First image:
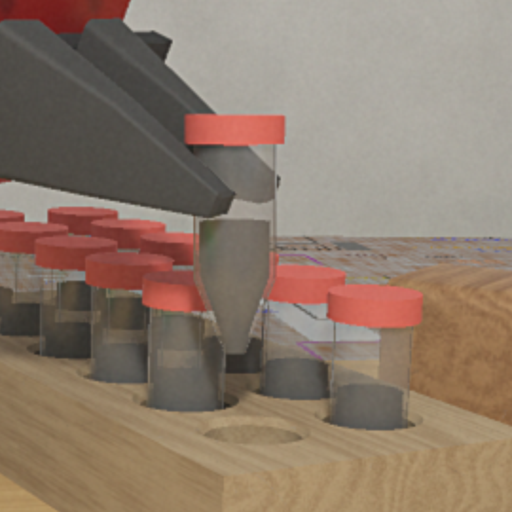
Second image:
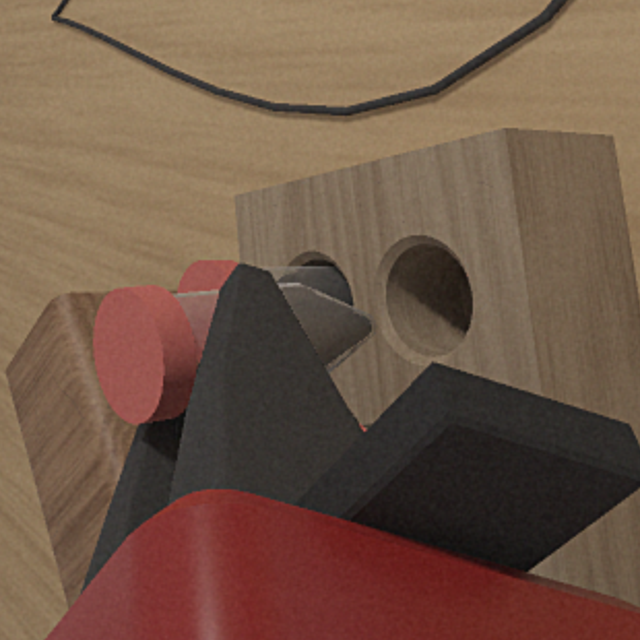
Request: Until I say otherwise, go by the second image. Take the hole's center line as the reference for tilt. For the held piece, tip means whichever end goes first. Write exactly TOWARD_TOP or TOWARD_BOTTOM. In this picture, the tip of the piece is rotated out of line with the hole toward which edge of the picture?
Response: TOWARD_TOP

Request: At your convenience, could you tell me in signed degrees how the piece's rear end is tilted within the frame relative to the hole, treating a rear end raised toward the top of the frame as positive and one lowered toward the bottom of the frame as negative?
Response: -3°

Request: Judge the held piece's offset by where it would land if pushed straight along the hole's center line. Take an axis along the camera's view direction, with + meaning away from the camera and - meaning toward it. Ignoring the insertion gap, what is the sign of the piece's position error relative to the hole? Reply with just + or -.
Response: -

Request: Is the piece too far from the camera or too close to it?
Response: Too close to the camera, by 2.6 mm.

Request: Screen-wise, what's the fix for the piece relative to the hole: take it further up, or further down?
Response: Take it further up on the screen.

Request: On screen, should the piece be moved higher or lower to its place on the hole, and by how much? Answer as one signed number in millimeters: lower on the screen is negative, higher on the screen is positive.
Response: +3.9 mm

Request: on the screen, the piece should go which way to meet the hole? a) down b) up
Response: b
